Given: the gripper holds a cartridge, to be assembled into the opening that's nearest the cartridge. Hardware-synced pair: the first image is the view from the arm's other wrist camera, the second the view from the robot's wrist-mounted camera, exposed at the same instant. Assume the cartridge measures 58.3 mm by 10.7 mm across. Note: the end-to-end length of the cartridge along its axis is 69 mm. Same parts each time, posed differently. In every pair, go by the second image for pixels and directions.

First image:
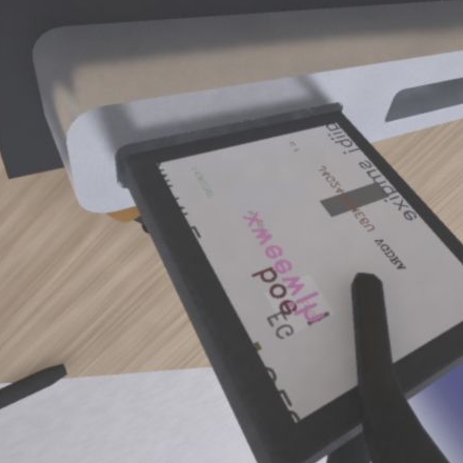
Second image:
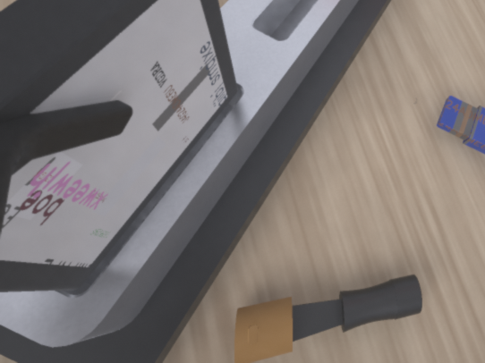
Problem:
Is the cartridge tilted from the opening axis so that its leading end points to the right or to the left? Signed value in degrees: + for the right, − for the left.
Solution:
0
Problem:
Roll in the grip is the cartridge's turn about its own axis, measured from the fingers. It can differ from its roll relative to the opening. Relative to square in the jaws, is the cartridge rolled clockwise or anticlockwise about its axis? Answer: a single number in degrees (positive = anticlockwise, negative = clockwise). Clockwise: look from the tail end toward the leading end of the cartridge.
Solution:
0
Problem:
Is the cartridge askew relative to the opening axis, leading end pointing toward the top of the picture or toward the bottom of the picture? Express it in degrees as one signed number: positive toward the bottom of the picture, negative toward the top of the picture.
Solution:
0
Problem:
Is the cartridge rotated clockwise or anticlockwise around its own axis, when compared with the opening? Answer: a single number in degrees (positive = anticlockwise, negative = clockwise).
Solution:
0
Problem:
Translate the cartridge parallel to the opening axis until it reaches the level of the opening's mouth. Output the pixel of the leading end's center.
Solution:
(154, 166)
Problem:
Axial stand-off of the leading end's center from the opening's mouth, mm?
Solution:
1.2 mm

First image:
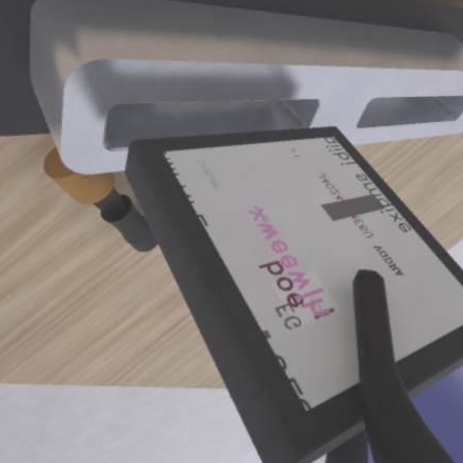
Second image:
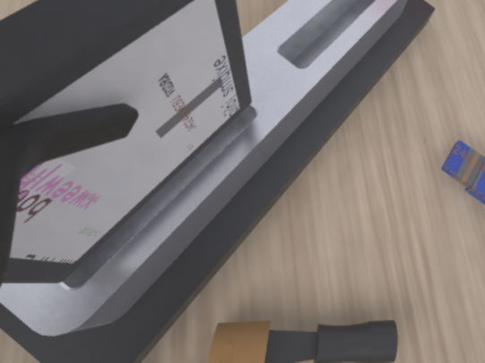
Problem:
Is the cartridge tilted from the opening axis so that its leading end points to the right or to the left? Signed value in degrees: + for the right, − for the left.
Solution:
0
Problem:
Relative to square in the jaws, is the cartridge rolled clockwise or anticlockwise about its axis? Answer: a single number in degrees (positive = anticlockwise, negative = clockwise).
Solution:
-10
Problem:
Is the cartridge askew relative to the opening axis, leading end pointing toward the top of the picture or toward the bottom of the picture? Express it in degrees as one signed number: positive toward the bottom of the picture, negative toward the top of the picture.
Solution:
0
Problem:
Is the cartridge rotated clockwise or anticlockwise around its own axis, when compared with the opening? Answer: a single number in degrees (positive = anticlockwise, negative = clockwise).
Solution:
0
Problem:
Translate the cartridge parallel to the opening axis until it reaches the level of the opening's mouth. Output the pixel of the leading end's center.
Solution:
(165, 175)
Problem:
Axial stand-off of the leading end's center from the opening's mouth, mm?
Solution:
10.0 mm

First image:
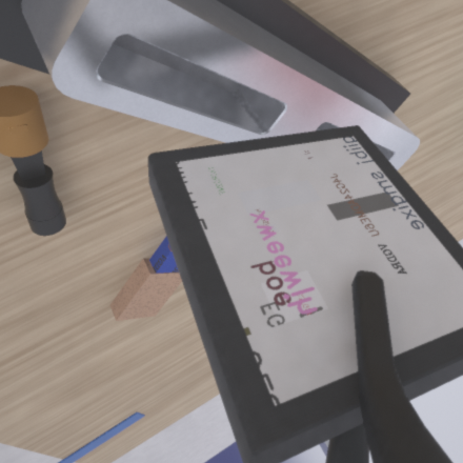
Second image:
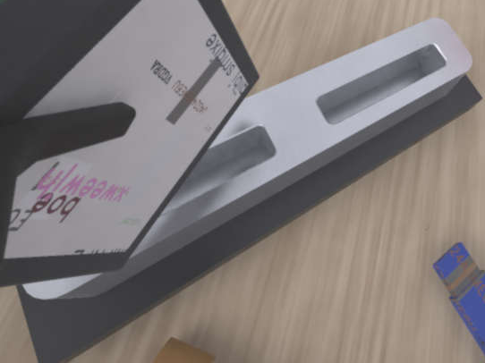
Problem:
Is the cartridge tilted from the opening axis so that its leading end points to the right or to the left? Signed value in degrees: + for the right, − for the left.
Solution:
+7
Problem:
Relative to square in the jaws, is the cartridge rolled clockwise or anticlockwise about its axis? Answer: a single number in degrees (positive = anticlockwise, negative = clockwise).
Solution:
0
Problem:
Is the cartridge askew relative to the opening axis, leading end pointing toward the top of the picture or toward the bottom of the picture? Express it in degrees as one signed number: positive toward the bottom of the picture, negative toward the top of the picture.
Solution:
-5
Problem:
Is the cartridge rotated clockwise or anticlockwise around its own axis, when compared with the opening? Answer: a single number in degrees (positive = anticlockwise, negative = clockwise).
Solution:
+32
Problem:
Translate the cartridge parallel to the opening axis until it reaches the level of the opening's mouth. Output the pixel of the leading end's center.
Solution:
(195, 173)
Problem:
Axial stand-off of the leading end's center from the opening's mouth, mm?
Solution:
24.0 mm

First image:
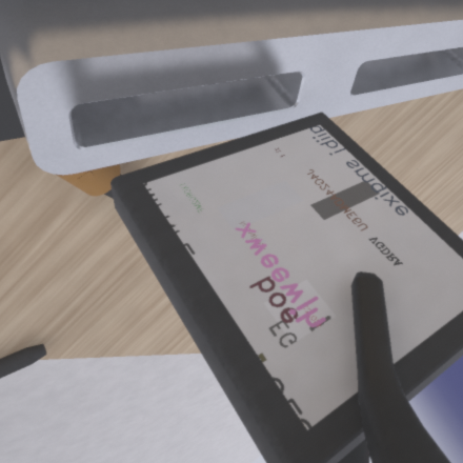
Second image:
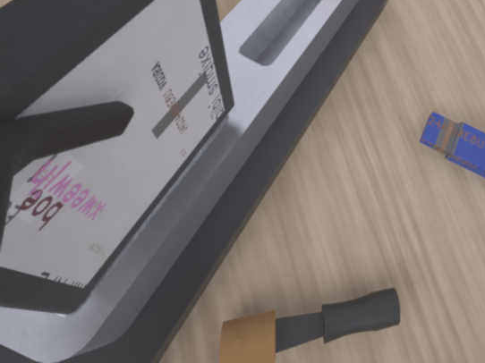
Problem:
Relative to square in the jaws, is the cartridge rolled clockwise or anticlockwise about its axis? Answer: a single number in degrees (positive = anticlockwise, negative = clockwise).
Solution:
+2
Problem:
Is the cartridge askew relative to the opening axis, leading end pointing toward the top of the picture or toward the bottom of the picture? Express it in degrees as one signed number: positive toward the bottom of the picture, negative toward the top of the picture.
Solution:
+5
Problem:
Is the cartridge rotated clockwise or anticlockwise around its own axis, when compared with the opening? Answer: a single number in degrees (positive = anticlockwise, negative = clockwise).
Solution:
+2
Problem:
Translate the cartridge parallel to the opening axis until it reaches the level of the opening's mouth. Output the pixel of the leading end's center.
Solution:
(162, 192)
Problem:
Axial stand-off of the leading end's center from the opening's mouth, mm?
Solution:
14.1 mm

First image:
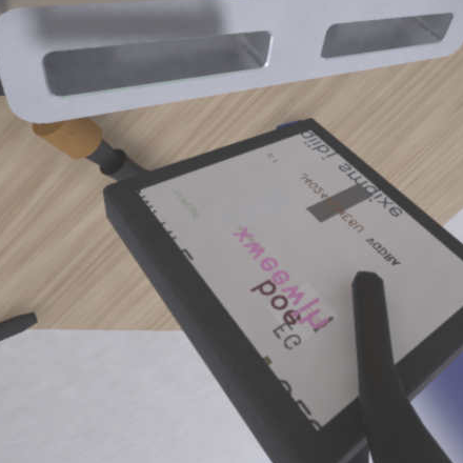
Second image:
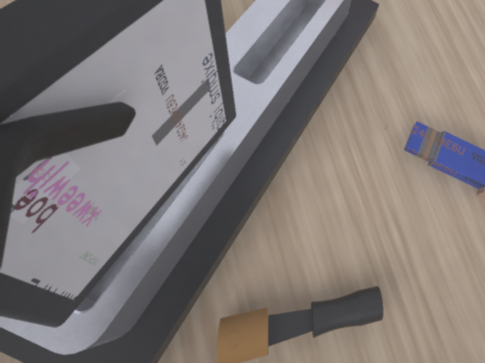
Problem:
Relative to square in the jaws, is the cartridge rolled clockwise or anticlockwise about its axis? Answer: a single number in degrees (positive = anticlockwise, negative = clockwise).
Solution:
0
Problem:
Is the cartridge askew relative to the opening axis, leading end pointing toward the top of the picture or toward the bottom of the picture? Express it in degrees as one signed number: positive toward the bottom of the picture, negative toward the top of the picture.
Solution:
+8
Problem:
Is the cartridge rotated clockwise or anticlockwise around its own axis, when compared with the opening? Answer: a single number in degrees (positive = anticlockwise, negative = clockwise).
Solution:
0
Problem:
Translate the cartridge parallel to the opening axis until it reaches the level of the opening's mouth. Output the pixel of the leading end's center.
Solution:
(173, 211)
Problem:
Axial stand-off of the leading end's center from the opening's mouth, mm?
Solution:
31.6 mm
